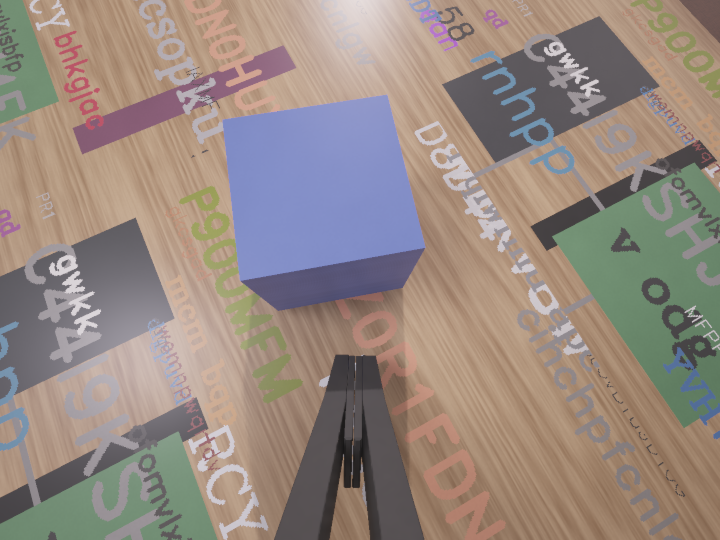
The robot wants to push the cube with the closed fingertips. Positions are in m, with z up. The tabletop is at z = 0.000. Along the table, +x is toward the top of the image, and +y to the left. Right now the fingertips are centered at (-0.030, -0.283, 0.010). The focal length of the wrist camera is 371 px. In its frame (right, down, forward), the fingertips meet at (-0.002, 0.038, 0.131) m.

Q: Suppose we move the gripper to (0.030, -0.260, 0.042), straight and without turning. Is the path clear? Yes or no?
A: No

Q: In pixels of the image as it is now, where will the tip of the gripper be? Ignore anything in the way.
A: (279, 179)

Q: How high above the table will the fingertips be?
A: 0.042 m

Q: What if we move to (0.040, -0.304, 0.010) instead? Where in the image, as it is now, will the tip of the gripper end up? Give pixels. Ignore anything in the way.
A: (405, 196)

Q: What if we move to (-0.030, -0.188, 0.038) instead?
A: (9, 378)
